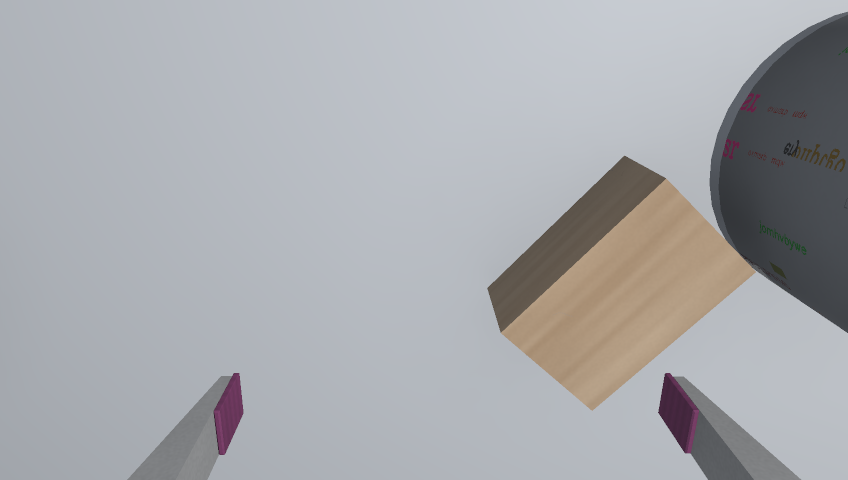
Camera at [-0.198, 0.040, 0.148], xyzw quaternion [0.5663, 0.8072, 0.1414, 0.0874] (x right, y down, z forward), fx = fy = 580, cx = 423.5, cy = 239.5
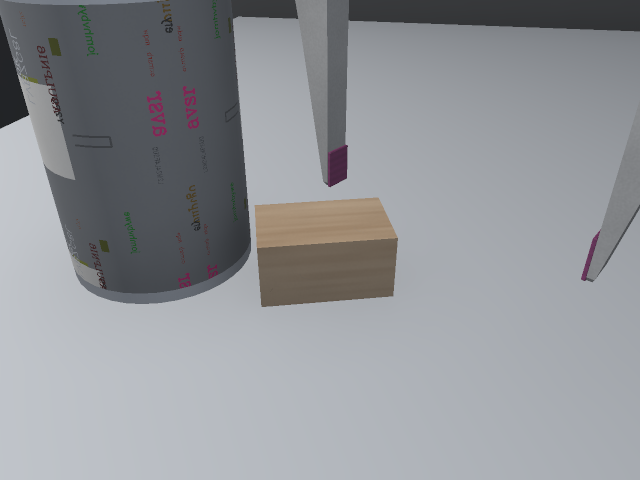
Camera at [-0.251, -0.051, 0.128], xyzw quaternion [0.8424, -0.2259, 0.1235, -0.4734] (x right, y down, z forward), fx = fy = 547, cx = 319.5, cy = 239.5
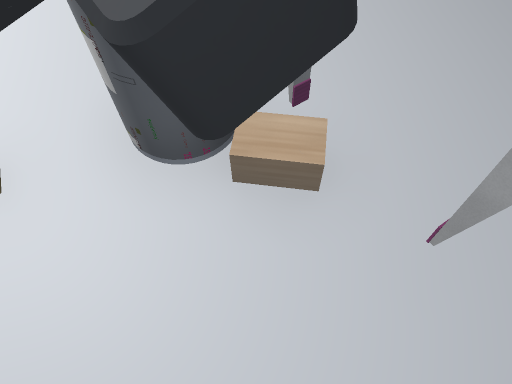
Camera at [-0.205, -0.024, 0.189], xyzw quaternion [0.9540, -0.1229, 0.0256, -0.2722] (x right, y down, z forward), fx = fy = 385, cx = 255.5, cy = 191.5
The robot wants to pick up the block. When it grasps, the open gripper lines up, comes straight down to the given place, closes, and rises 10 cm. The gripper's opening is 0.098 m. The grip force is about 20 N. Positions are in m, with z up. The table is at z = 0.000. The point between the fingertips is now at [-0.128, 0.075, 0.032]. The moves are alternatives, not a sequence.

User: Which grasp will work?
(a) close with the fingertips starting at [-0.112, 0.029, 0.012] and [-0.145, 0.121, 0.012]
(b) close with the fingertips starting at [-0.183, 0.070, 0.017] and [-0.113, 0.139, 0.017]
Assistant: (b)
